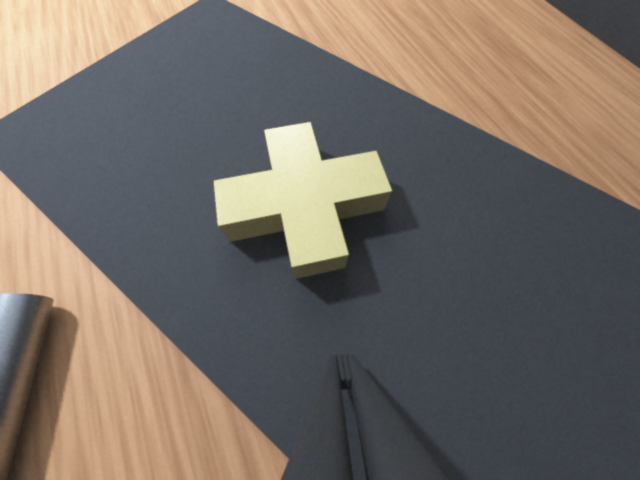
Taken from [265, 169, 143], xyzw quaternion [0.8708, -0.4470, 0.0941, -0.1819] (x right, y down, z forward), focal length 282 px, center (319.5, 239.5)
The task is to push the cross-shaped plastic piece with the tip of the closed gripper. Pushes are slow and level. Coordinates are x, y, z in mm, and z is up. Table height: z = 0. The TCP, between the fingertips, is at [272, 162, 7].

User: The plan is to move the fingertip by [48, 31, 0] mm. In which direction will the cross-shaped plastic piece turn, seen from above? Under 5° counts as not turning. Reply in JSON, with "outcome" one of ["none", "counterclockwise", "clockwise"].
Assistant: {"outcome": "counterclockwise"}

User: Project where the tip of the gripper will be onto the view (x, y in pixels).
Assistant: [343, 242]

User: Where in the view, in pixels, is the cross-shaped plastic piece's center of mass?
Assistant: [303, 196]

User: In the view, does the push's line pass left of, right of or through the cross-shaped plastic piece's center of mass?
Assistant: Right of it

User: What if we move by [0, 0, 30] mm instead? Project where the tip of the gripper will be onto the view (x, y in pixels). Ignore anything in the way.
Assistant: [348, 357]
